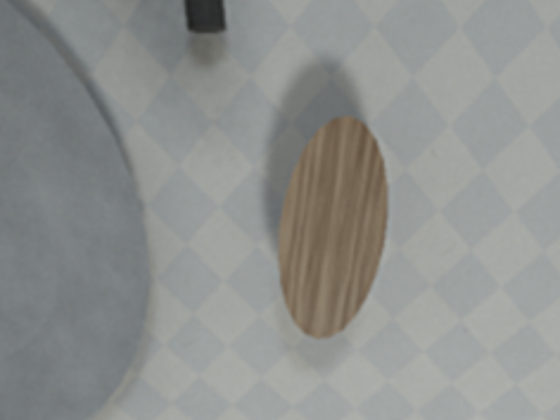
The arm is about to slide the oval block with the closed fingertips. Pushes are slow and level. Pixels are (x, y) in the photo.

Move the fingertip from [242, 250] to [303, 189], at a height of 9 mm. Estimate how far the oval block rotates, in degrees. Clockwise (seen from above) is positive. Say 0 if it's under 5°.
20
